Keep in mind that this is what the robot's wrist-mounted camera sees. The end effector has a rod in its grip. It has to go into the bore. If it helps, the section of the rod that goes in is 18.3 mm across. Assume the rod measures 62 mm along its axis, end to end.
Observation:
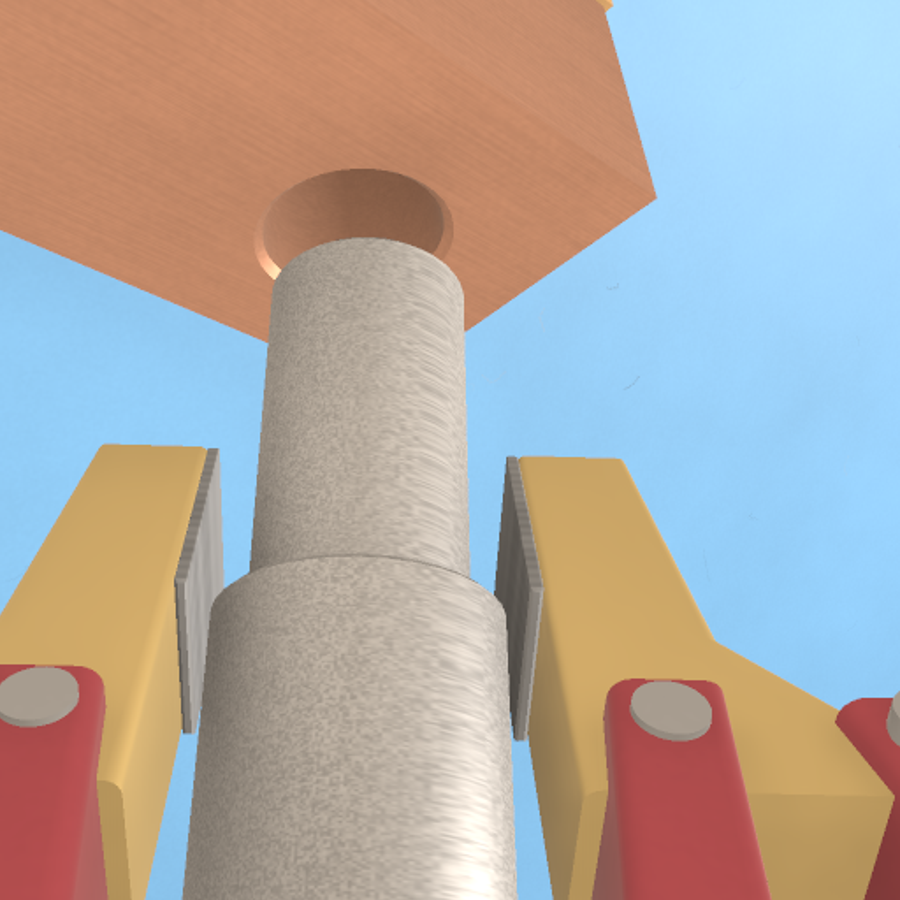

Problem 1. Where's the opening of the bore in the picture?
[354, 239]
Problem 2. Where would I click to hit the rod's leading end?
[368, 292]
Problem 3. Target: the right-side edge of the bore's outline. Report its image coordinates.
[445, 230]
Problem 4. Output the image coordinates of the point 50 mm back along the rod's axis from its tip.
[352, 821]
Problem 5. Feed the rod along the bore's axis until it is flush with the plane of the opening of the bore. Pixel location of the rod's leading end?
[356, 184]
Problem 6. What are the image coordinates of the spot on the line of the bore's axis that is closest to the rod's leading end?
[365, 344]
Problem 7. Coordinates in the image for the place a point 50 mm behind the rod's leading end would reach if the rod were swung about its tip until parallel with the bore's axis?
[425, 819]
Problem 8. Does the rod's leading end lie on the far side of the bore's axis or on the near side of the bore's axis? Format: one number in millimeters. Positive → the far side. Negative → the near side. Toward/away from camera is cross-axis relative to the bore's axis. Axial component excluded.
-8
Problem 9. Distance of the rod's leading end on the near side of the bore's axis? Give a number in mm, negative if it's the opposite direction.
+8
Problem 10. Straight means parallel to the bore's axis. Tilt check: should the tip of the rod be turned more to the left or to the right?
left
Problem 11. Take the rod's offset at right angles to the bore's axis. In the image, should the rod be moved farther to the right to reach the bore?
No
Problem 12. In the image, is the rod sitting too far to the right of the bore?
Yes
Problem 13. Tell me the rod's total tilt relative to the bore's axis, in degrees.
6°
